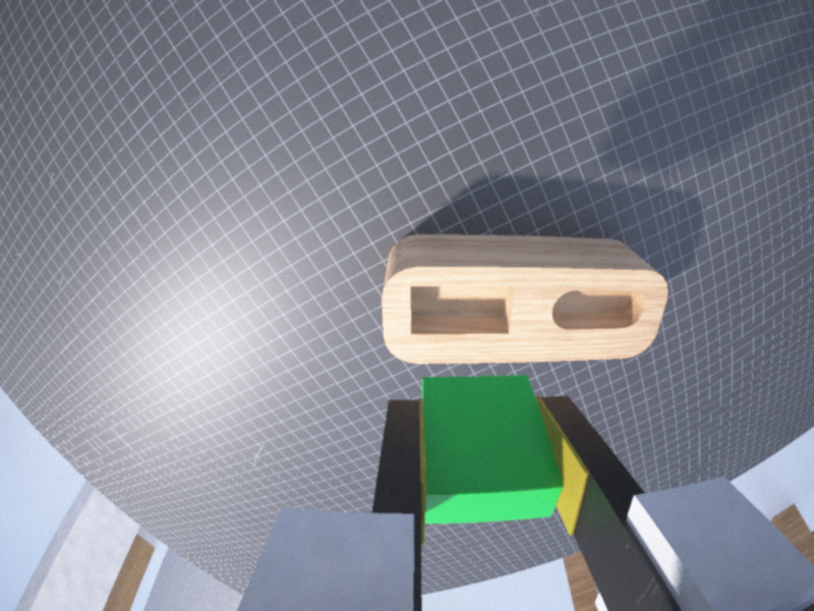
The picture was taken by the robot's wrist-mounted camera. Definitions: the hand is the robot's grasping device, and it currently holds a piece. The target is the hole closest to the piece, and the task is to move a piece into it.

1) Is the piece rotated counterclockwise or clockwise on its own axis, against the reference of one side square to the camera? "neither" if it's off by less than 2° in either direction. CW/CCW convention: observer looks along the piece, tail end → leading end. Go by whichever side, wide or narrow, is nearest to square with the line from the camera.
Clockwise
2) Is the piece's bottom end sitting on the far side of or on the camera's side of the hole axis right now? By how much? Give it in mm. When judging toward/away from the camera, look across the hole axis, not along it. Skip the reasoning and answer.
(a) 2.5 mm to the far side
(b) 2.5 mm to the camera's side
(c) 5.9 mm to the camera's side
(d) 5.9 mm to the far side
a
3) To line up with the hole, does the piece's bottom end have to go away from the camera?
No
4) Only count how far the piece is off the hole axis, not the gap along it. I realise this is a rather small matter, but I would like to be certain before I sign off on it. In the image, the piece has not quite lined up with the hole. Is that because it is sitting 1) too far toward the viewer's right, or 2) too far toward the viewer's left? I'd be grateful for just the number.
2
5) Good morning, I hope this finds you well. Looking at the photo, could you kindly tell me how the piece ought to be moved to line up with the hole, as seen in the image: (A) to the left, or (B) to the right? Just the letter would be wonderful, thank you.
B
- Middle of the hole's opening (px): (461, 311)
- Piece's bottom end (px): (474, 391)
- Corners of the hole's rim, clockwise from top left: (410, 286), (514, 286), (509, 333), (410, 334)
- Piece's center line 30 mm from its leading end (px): (489, 485)
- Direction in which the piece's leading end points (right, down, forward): [0.02, -0.47, 0.88]
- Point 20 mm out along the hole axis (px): (468, 345)
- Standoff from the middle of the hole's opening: 37.6 mm
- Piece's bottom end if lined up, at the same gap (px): (475, 383)
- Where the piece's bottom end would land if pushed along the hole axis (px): (460, 318)
